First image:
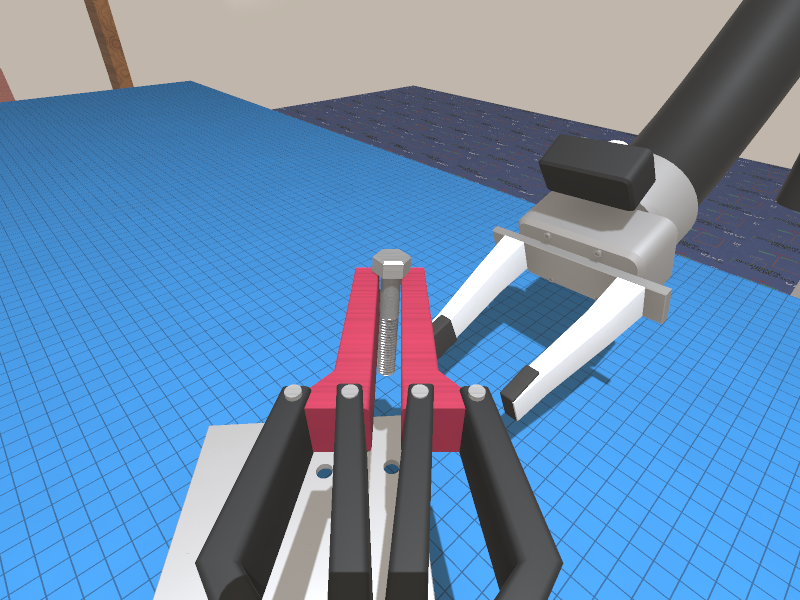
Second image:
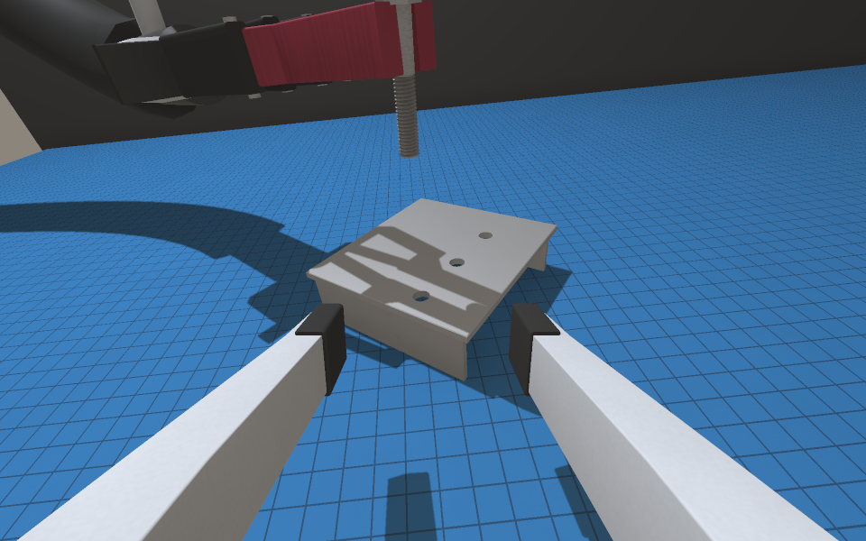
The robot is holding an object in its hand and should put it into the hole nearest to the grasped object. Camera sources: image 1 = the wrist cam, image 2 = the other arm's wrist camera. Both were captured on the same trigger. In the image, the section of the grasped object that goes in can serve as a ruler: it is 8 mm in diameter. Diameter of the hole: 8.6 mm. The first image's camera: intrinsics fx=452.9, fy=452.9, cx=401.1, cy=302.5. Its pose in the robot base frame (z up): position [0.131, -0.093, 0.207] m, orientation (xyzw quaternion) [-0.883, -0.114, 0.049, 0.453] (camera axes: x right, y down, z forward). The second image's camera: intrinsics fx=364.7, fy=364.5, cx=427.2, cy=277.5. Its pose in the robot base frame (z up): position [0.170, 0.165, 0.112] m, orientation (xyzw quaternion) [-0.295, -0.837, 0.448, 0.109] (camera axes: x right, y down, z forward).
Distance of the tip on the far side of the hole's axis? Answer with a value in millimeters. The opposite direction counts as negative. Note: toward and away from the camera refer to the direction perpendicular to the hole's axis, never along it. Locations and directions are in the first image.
0.0
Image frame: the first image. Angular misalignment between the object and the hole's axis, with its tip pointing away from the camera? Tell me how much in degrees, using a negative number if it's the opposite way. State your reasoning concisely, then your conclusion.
If it were straight, the object would be seen about 46° from end-on
It's seen about 51° from end-on
Its top leans 51 - 46 = 5° further from the camera, so its tip points nearer to the camera
Final answer: -5
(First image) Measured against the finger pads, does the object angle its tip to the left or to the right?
Left
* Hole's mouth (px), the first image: (391, 466)
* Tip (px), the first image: (386, 370)
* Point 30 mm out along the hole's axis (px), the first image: (391, 429)
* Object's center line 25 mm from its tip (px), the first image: (388, 321)
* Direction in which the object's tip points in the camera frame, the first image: [-0.06, 0.86, 0.51]
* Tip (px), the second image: (409, 154)
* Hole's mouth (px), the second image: (421, 296)
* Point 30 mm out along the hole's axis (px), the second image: (415, 243)
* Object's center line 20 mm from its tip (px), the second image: (405, 99)
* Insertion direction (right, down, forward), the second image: [0.08, 0.81, 0.57]
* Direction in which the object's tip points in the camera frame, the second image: [0.04, 0.76, 0.65]
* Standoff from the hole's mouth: 68.9 mm
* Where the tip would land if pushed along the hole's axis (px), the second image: (424, 293)
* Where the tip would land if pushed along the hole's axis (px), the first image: (386, 466)
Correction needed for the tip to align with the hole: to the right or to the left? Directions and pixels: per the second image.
Left
